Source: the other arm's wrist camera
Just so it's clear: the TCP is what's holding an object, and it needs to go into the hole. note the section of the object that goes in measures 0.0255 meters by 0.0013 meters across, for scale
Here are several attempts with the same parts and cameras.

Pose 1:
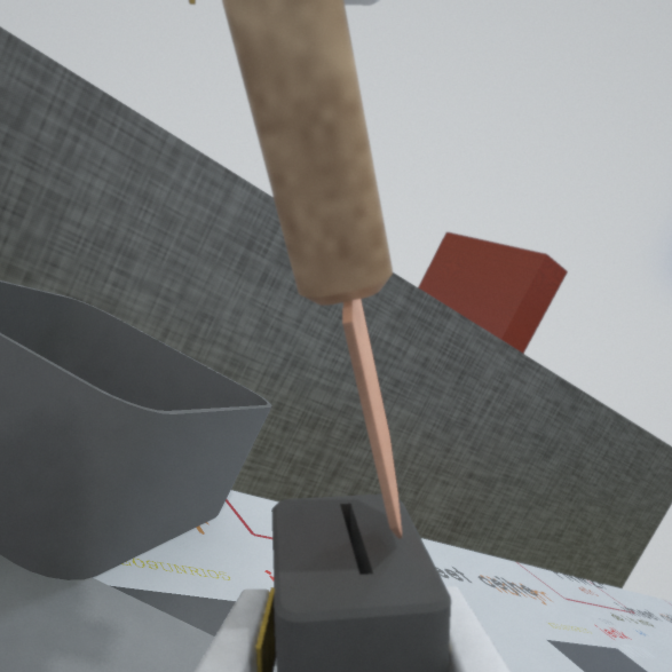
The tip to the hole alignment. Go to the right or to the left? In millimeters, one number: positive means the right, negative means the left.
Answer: -7

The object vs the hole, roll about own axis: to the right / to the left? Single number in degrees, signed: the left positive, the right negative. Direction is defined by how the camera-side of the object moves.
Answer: 9

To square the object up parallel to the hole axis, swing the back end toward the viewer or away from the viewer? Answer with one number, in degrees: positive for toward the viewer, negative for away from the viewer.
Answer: -15

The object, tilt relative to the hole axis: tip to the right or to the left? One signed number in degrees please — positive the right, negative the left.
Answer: 11

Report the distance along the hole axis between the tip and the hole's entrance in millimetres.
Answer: 3 mm

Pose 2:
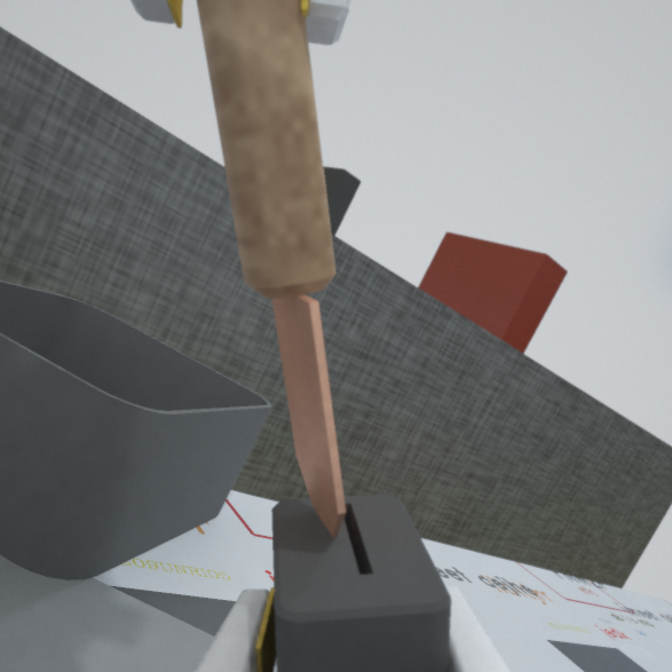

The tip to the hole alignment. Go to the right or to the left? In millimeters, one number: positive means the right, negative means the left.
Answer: 5

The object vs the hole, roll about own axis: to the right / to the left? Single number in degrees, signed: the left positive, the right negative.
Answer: -12

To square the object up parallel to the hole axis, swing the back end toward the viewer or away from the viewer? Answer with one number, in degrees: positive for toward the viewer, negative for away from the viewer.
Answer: -4

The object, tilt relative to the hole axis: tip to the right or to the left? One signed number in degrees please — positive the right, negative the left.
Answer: 6

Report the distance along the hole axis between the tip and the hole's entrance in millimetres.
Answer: 0 mm

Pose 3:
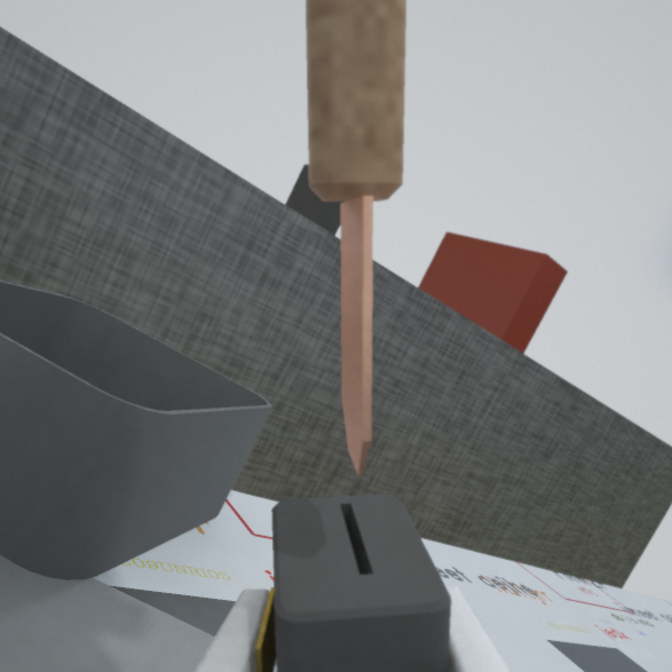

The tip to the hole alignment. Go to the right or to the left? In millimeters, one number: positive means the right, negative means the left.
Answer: 0

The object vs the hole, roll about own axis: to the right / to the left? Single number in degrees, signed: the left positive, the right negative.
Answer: 0

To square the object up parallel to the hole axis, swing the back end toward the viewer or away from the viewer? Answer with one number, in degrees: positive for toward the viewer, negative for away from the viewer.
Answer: 0

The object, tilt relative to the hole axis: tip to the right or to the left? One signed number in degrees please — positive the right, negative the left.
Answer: 0

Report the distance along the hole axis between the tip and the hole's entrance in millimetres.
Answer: 13 mm

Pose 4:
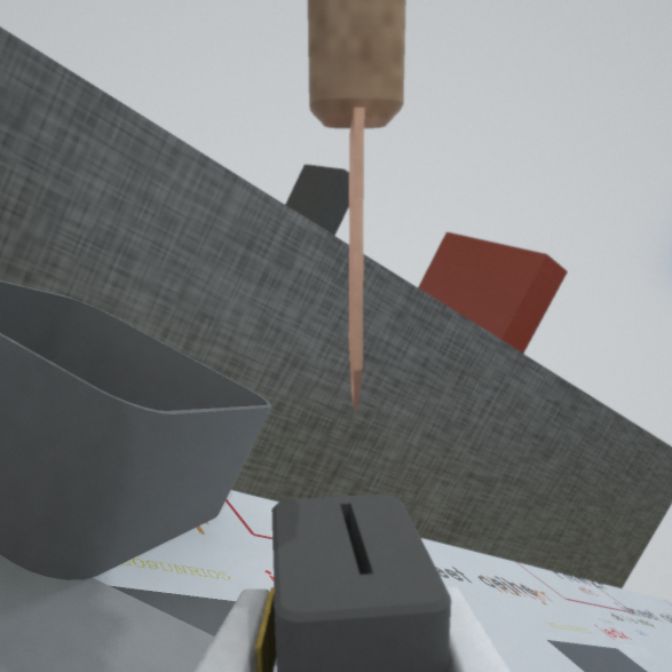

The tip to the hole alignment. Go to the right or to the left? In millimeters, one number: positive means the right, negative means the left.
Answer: 0

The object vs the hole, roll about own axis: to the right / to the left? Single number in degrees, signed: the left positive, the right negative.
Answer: 6

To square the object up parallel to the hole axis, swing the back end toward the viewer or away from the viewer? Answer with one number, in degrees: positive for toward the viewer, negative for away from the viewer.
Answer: 0

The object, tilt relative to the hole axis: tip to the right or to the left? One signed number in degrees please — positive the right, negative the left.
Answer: 0

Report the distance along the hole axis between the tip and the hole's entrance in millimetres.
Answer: 24 mm

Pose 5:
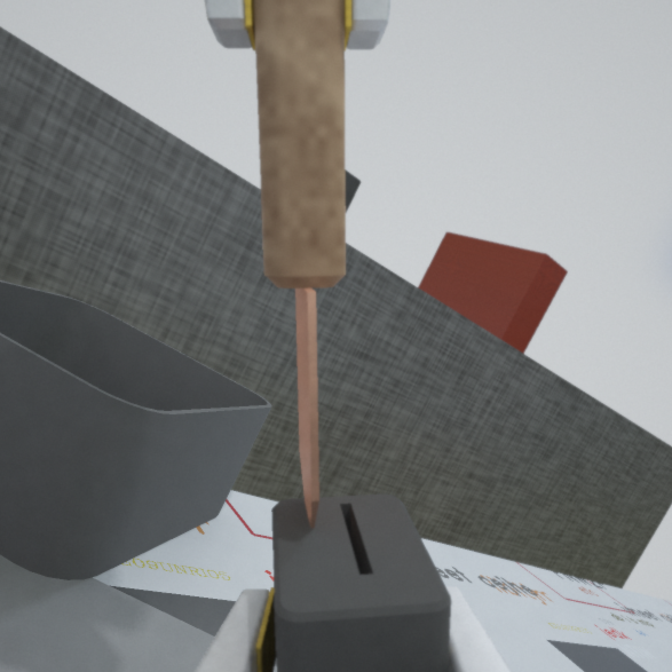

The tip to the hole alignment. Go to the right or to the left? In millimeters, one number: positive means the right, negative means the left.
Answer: 8

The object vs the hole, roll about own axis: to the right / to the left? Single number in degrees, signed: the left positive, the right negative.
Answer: -1

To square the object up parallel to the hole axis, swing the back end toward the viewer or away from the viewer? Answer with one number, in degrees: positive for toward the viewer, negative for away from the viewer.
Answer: 0

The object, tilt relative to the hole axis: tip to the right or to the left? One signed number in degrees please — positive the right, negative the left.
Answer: 0

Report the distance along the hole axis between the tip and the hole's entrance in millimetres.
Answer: 0 mm

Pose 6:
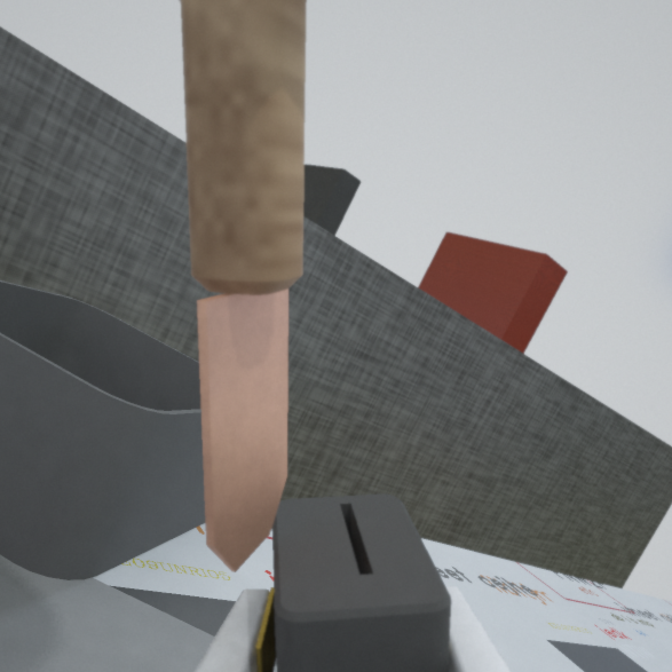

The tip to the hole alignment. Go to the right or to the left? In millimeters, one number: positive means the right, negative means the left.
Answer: 17

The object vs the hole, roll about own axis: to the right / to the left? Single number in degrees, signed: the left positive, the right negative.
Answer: 25

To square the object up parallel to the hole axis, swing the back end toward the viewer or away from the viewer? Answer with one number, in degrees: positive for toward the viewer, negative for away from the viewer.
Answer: -2

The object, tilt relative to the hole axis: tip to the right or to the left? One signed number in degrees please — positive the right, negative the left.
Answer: -2

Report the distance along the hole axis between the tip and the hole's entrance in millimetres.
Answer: 1 mm

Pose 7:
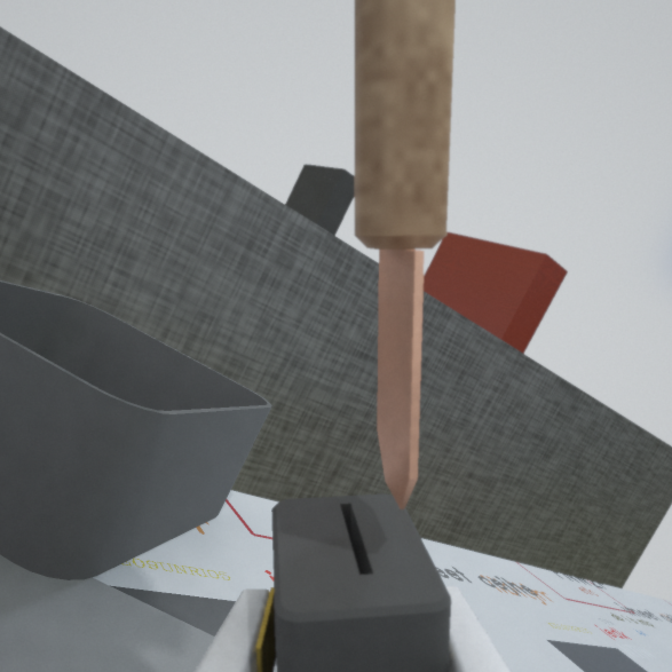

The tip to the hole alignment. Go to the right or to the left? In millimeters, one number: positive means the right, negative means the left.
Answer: -7

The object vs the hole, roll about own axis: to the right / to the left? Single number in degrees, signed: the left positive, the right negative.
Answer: -1

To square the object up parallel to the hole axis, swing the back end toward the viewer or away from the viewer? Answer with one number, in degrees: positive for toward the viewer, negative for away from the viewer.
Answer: 0

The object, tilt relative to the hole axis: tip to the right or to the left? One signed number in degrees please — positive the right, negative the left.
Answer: 0

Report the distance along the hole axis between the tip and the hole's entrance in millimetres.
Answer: 6 mm
